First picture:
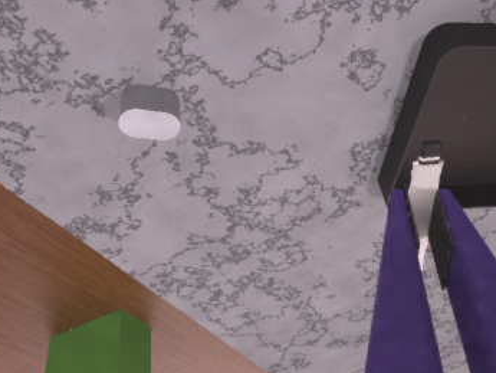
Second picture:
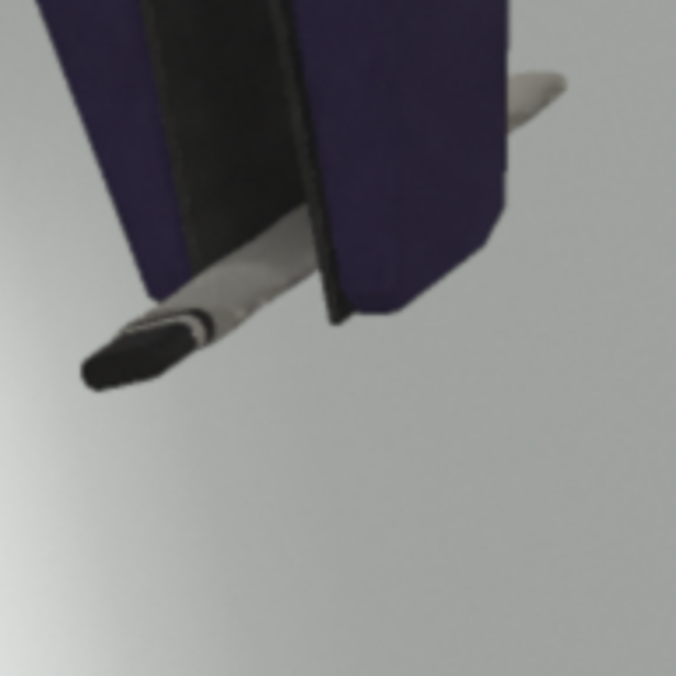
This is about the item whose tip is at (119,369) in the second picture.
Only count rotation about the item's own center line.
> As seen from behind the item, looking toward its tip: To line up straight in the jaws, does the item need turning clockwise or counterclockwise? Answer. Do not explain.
Counterclockwise
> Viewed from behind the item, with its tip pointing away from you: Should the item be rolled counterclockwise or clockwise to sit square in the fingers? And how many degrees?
11° counterclockwise
